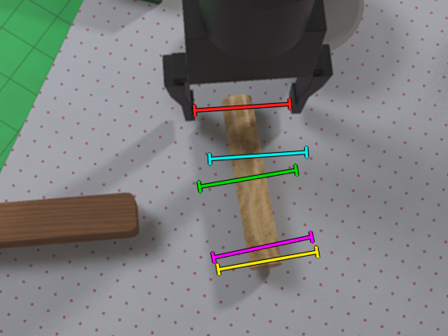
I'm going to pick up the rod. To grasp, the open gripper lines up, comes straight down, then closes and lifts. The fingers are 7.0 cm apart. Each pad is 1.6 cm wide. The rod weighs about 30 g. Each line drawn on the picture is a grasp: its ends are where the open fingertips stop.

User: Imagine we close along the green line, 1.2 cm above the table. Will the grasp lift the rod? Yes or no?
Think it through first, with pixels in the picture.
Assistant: Open fingertips: (199, 186) and (296, 170)
Way in: clear.
The fingers overlap it by 1.1 cm from their tips.
Width at the pads: 2.2 cm
Once gripped, the pads press on it about 5° from head-on.
Weight: about 30 g
Center of mass: (250, 181), 0.2 cm horizontally from the middle of where it's gripped
The pads can hold that.
Answer: Yes
